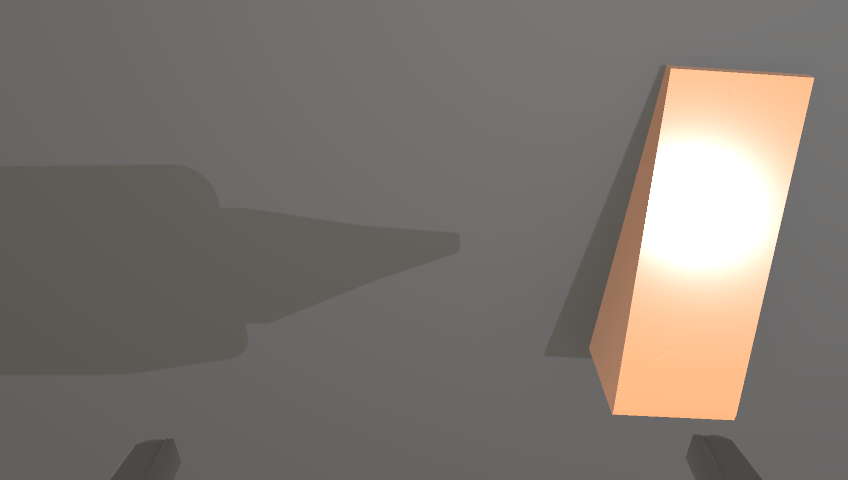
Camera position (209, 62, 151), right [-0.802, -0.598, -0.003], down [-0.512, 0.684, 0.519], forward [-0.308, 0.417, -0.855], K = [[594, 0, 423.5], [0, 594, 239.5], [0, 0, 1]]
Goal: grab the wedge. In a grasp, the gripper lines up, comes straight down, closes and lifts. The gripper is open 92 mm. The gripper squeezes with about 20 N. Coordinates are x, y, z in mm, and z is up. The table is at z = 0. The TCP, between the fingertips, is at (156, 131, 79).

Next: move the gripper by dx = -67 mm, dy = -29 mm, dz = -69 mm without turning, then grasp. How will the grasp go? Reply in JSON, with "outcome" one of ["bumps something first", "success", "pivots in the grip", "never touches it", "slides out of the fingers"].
{"outcome": "success"}

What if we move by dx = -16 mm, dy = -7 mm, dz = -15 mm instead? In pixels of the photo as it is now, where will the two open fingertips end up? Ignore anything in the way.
(290, 401) and (738, 397)
